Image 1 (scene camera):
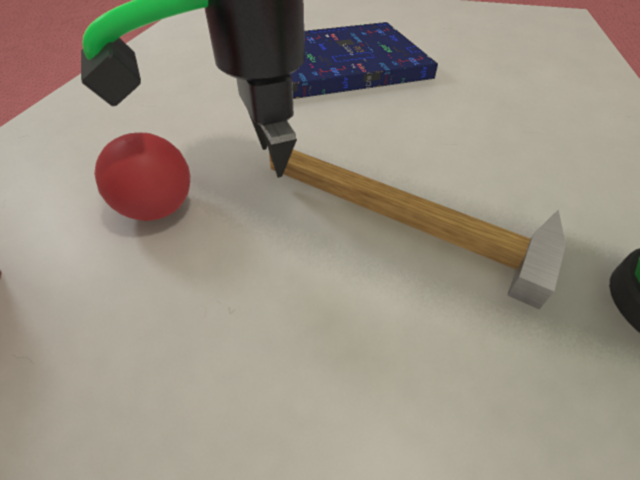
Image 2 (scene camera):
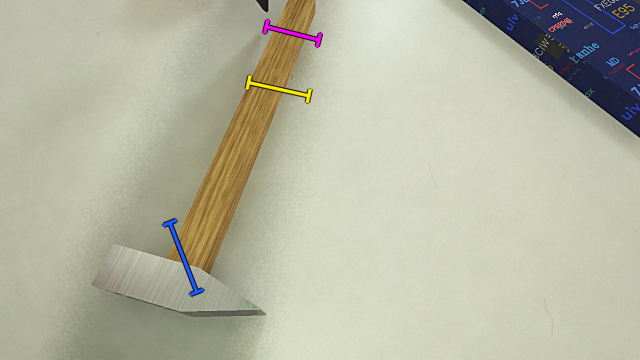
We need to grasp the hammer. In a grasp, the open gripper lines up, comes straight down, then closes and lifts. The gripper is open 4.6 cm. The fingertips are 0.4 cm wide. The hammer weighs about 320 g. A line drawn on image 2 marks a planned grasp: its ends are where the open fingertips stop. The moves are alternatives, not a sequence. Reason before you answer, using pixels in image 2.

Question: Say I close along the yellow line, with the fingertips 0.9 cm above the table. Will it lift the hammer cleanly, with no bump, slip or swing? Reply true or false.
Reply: Open fingertips: (248, 82) and (308, 95)
Way in: clear.
The fingers overlap it by 0.7 cm from their tips.
Width at the pads: 2.0 cm
Once gripped, the pads press on it head-on.
Weight: about 320 g
Center of mass: (188, 251), 12.9 cm horizontally from the middle of where it's gripped
That's more twist than the pads can resist.
Answer: false

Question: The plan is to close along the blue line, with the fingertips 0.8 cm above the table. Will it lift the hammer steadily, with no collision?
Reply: Open fingertips: (169, 222) and (196, 292)
Way in: a finger hits the hammer at (185, 288).
Answer: No.
